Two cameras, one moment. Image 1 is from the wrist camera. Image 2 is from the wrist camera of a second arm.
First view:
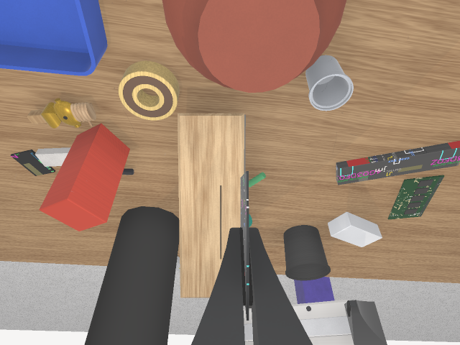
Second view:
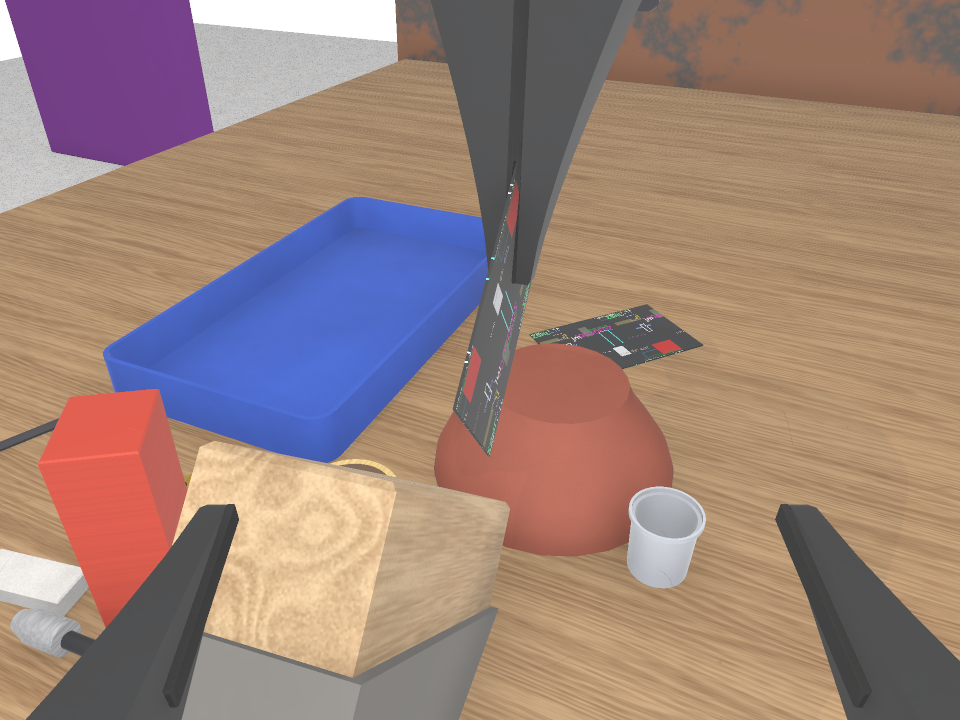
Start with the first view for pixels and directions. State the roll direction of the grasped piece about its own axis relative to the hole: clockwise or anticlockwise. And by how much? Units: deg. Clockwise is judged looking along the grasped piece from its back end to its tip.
0°
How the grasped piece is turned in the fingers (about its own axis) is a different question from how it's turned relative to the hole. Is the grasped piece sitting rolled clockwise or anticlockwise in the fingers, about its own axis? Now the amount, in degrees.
0°
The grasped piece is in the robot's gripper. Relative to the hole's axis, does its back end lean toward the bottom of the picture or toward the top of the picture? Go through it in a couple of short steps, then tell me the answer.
Tip at [241, 218]
50 mm back along its center line: [243, 230]
If it were straight, that would be at [245, 244]
The difference has a component of 13.8 px toward the top of the picture
At about 1.99 px/mm, that's 13.8 / 1.99 = 6.9 mm
Its back end leans asin(6.9 / 50) = 8° that way, so its tip points toward the bottom of the picture
So: Up
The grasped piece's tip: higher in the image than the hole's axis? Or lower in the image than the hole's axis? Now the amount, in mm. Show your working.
Tip at [241, 218], hole at [220, 222]
Gap along the axis ≈ 17.1 mm
Pushed straight in, it lands at [240, 212]
Its miss has a component of 10.1 px toward the top of the picture
Scale that way ≈ 1.36 px/mm
Offset = 10.1 / 1.36 = 7.4 mm
So: Higher, 7.4 mm
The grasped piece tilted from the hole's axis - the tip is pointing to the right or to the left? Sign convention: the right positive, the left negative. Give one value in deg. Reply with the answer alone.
1
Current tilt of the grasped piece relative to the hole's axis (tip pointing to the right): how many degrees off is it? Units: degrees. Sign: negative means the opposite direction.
1
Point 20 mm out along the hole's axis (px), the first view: [219, 230]
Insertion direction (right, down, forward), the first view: [0.00, -0.09, 1.00]
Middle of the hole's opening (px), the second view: [408, 482]
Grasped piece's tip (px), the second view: [473, 436]
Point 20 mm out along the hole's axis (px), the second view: [424, 414]
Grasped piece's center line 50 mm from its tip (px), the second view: [510, 284]
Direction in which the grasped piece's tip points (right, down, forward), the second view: [-0.24, 0.93, -0.30]
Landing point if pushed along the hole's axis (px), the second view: [460, 493]
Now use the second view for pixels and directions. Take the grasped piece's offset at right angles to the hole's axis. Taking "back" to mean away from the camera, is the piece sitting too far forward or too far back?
too far back
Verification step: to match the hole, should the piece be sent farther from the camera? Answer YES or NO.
NO
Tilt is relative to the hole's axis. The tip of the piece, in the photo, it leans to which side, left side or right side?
left
